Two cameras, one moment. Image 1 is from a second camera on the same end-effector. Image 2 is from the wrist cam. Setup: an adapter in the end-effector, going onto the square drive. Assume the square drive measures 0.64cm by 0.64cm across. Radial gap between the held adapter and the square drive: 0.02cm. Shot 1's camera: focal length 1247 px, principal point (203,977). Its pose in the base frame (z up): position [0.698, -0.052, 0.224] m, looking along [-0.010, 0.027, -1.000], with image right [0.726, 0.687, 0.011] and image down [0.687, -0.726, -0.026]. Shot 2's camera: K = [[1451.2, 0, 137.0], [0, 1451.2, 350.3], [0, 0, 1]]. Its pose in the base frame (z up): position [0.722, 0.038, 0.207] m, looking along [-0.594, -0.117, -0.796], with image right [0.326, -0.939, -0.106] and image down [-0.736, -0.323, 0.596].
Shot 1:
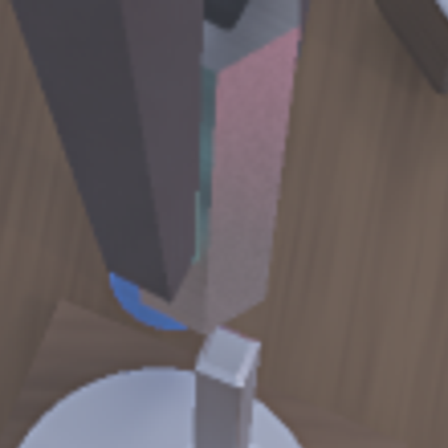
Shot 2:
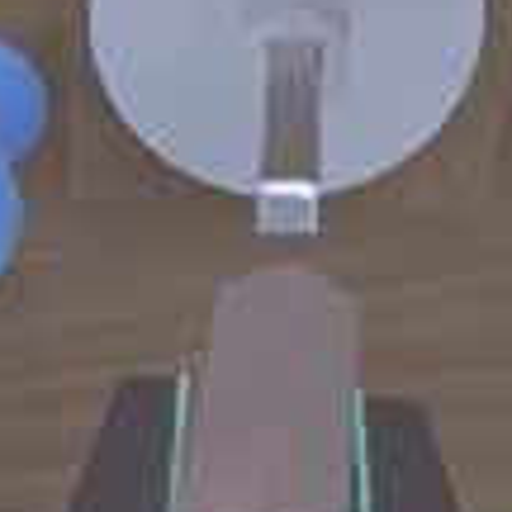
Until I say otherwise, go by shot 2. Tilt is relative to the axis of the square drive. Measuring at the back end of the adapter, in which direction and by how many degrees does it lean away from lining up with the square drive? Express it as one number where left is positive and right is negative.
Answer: +3°
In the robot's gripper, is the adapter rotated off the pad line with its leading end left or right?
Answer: Right
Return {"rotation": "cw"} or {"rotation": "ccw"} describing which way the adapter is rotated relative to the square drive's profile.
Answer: {"rotation": "cw"}
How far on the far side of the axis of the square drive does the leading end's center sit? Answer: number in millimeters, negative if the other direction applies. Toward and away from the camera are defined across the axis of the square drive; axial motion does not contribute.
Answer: 3.6
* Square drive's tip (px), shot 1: (227,351)
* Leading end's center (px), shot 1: (200,267)
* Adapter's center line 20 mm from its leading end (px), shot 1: (206,132)
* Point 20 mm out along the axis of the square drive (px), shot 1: (233,251)
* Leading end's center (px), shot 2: (285,324)
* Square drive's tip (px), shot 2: (287,213)
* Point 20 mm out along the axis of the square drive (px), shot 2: (283,322)
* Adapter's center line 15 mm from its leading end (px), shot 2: (273,419)
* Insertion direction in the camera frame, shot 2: [0.11, -0.60, 0.80]
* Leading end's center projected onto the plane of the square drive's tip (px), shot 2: (288,242)
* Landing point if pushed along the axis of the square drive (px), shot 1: (199,341)
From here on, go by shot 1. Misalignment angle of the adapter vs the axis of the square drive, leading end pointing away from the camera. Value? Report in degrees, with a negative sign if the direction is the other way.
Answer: -2
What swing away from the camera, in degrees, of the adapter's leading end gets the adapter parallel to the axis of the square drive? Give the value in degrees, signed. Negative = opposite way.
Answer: 2
